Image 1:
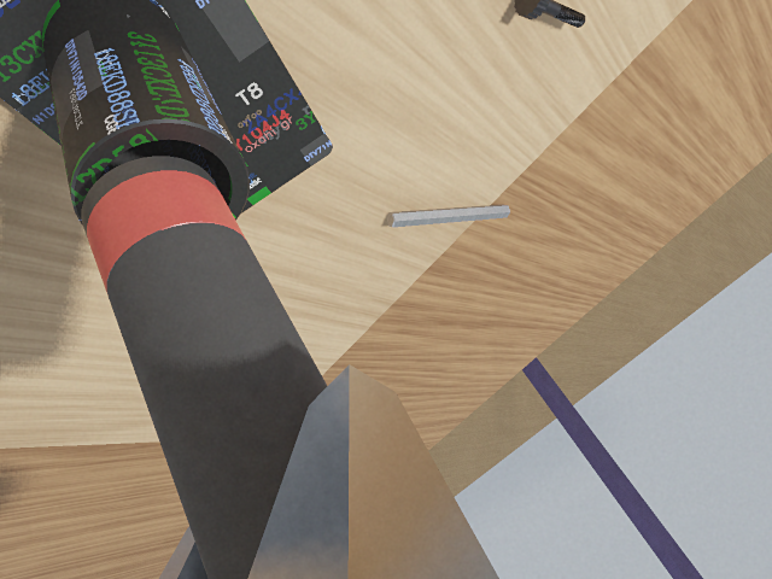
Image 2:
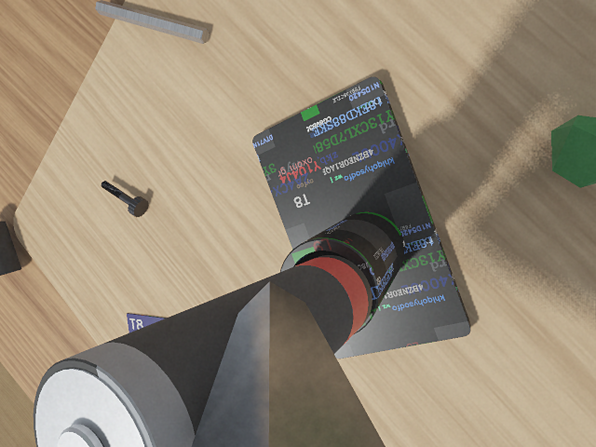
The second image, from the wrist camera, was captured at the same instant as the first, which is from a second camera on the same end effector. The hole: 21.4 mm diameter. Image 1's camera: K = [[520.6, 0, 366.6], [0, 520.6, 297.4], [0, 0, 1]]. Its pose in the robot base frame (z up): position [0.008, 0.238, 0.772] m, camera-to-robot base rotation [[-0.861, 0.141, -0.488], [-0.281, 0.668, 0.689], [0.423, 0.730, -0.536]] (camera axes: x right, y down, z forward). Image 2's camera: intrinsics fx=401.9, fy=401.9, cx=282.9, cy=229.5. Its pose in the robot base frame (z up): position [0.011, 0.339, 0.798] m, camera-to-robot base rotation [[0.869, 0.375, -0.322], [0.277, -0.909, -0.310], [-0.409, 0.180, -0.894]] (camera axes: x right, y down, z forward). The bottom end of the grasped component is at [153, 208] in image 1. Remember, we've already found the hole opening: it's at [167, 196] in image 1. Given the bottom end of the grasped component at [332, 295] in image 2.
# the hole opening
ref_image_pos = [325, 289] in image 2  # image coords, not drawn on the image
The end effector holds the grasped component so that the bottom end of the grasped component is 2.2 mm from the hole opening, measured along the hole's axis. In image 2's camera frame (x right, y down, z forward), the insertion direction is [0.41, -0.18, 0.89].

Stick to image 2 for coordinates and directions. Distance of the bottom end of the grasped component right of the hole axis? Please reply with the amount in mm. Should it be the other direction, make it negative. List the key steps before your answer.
Leading end at [332, 295], hole at [325, 289]
Gap along the axis ≈ 2.2 mm
Pushed straight in, it lands at [335, 292]
Its miss has a component of 9.8 px right
Scale that way ≈ 3.67 px/mm
Offset = 9.8 / 3.67 = 2.7 mm
Final answer: 2.7
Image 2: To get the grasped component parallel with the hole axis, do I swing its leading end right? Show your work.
Leading end at [332, 295]
50 mm back along its center line: [208, 376]
If it were straight, that would be at [230, 405]
The difference has a component of 23.0 px left
At about 5.96 px/mm, that's 23.0 / 5.96 = 3.9 mm
Its rear end leans asin(3.9 / 50) = 4° that way, so its leading end points right
Final answer: no
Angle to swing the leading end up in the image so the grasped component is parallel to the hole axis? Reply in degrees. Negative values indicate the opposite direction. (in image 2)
4
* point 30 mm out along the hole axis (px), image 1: [216, 337]
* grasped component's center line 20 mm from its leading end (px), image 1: [196, 301]
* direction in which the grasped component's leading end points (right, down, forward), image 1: [-0.49, -0.74, 0.46]
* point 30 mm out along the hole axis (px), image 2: [278, 337]
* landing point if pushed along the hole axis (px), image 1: [150, 200]
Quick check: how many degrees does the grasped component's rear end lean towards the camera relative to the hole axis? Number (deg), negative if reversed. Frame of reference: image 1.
-4
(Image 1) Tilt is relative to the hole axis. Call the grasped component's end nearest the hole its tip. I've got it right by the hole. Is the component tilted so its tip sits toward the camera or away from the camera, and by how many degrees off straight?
Tip toward the camera, 4°
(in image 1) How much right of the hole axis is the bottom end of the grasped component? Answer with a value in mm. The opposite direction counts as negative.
-2.7
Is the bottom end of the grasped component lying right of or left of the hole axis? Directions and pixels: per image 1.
left
